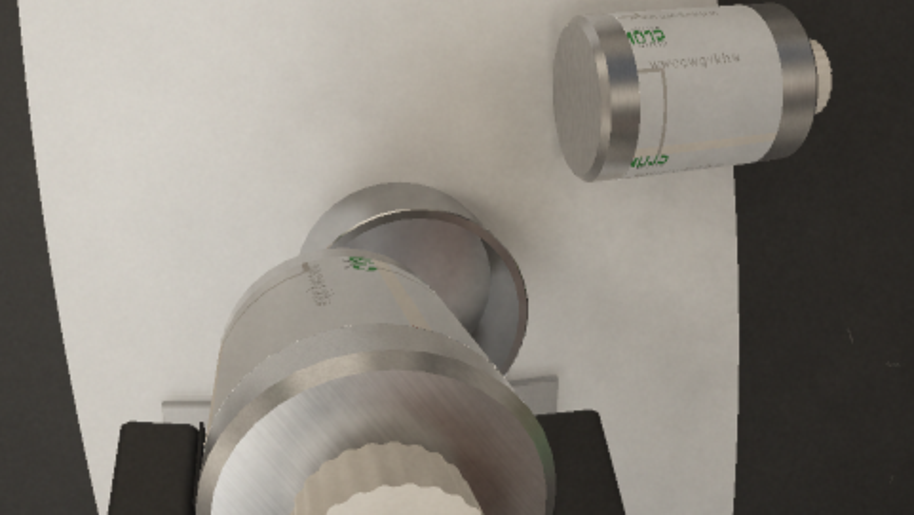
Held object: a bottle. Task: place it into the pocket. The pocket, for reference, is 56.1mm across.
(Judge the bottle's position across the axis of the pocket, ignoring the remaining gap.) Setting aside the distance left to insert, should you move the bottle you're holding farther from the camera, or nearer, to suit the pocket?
Farther
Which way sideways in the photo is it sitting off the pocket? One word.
left
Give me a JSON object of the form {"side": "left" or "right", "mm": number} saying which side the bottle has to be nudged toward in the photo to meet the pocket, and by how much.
{"side": "right", "mm": 18.8}
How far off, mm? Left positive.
18.8 mm
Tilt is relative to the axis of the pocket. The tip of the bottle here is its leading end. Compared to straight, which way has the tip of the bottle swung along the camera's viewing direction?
Away from the camera
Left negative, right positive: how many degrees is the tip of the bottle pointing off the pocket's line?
-2.6°
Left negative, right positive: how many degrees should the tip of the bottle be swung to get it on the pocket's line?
2.6°
